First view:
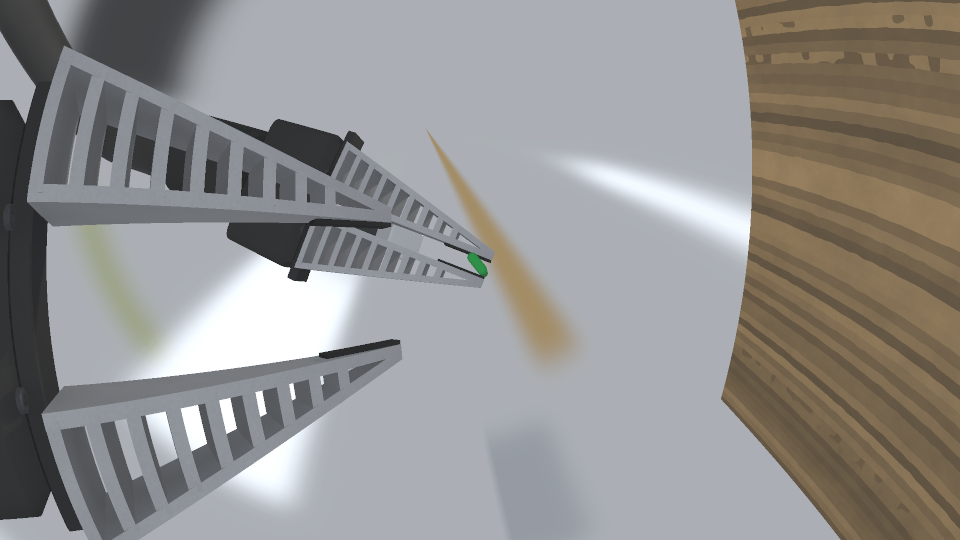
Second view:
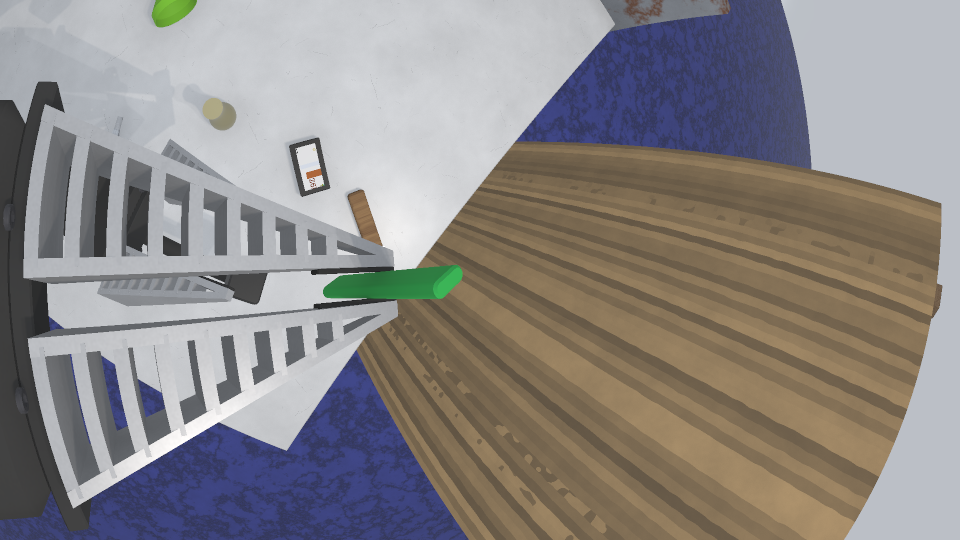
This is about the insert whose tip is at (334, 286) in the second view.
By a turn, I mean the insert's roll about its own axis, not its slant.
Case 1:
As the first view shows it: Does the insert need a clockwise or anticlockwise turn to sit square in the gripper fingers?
anticlockwise
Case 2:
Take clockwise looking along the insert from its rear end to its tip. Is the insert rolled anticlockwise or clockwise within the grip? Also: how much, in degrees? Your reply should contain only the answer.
anticlockwise, 30°
